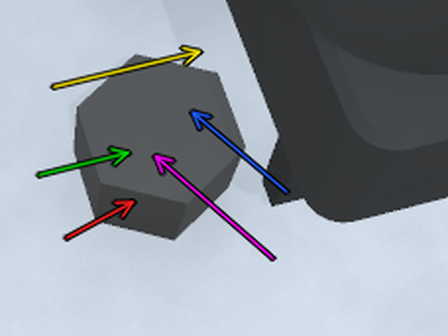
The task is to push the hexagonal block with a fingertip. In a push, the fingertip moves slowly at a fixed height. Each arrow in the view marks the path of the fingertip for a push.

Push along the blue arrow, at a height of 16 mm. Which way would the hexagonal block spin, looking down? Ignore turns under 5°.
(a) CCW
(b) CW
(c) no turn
a
